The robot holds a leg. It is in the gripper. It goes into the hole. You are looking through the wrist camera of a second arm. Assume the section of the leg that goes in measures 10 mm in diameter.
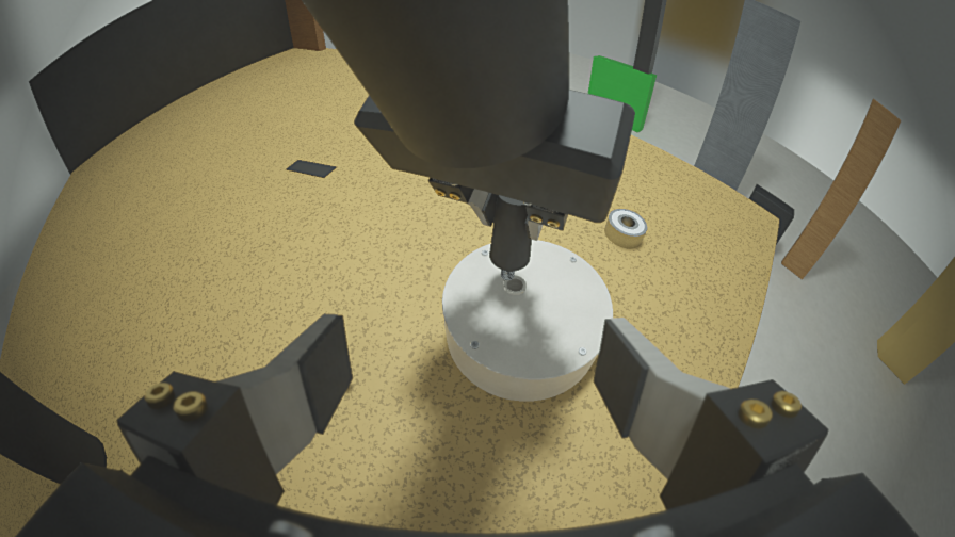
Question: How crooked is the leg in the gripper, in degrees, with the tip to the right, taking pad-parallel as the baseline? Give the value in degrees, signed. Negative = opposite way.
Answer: -1

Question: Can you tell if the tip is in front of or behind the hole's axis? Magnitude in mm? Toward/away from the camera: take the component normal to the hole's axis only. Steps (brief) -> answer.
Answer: Tip at (507, 275), hole at (515, 283)
Gap along the axis ≈ 3.0 mm
Pushed straight in, it lands at (507, 278)
Its miss has a component of 4.6 px away from the viewer
Scale that way ≈ 1.1 px/mm
Offset = 4.6 / 1.1 = 4.2 mm
=> 4.2 mm behind

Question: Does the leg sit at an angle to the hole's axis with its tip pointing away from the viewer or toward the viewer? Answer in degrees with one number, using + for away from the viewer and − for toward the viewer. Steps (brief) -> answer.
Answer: Tip at (507, 275)
50 mm back along its center line: (513, 221)
If it were straight, that would be at (512, 221)
The difference has a component of 0.6 px toward the viewer
At about 1.09 px/mm, that's 0.6 / 1.09 = 0.6 mm
Its top leans asin(0.6 / 50) = 1° that way, so its tip points away from the viewer
=> 1

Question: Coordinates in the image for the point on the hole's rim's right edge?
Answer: (523, 284)

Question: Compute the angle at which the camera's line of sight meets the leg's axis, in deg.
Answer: 40

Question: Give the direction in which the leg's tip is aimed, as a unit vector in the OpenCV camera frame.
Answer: [-0.01, 0.65, 0.76]

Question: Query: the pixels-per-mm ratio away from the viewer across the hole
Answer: 1.1

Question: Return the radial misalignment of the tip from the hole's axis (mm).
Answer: 7.4
